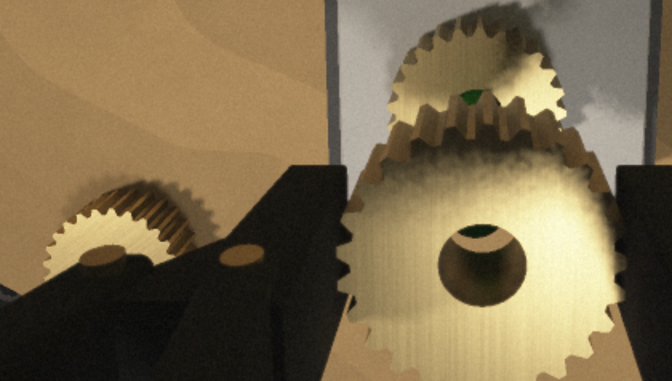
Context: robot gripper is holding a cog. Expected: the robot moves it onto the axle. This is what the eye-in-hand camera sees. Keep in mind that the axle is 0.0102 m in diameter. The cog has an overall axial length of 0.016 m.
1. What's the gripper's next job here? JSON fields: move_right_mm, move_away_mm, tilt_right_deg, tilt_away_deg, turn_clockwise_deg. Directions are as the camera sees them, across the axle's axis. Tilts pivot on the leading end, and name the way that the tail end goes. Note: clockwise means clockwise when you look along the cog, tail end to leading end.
{"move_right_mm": -1.2, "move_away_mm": -0.1, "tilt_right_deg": 0, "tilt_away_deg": 0, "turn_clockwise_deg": 0}
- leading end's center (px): (482, 216)
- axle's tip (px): (475, 210)
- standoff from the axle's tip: 0.21 cm
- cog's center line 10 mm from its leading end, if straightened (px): (482, 245)
